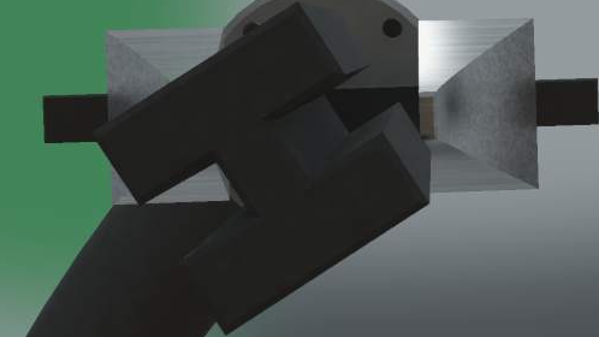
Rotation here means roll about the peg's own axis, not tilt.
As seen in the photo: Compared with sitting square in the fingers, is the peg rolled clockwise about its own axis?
no
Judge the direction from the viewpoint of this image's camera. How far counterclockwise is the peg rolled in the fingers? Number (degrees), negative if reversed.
+31
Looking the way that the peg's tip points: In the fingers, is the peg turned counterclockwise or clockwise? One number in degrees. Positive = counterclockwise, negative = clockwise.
-31
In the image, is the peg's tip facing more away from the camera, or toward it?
toward
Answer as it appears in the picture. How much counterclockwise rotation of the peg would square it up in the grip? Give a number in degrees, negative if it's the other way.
-31
